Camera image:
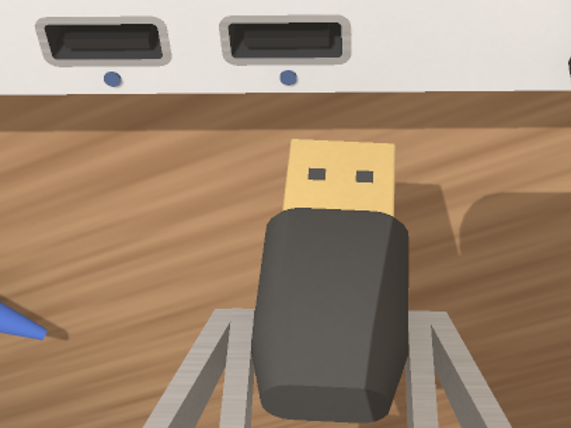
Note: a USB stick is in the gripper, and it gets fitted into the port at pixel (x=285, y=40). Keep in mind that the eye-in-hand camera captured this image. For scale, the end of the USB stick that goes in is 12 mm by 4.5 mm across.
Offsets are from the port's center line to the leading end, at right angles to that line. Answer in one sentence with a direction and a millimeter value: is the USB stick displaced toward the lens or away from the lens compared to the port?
It is displaced 11.0 mm away from the lens.

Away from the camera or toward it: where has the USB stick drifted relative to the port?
Away from it

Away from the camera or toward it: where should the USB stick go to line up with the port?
Toward it

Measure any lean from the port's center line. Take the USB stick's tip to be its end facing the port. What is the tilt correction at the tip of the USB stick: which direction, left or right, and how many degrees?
Left, 3°

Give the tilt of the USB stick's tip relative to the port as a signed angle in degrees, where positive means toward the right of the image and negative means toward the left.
+3°

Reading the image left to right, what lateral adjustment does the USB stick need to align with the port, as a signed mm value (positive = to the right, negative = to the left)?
-6.9 mm

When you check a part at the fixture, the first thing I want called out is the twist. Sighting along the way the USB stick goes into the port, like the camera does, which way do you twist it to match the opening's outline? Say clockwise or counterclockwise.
counterclockwise

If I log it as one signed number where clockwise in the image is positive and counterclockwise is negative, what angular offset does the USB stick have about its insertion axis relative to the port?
2°
